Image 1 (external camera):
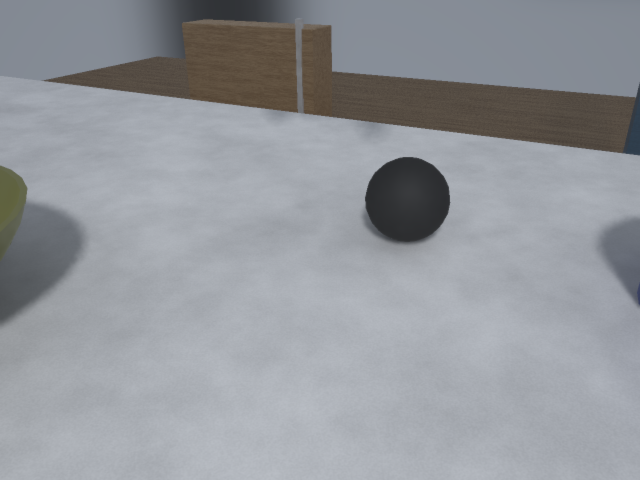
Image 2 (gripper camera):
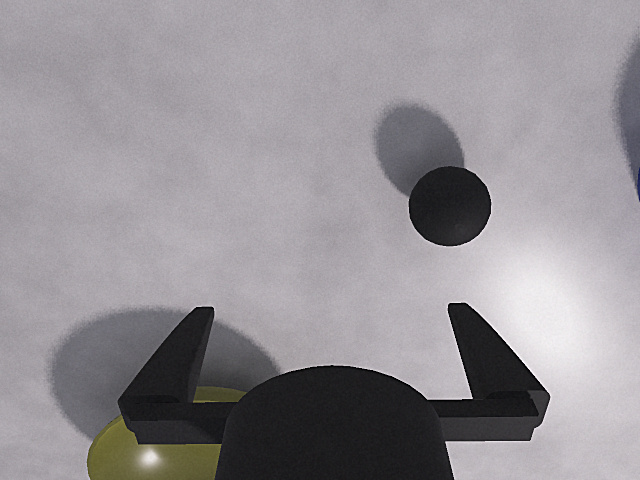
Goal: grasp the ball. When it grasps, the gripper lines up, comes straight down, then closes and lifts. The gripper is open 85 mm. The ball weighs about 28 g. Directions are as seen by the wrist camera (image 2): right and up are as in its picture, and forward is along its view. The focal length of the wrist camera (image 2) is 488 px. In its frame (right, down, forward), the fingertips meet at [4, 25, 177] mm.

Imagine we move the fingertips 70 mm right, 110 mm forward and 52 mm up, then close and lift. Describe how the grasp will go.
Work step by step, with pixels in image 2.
Open fingertips: [372, 195] and [517, 192]
Their height above the table: 7 mm
Way in: clear.
The fingers overlap it by 38 mm from their tips.
Width at the pads: 44 mm
Once gripped, the pads press on it head-on.
Weight: about 28 g
Center of mass: [449, 206], 1 mm horizontally from the middle of where it's gripped
The pads can hold that.
Answer: It's held firmly, and lifts cleanly.
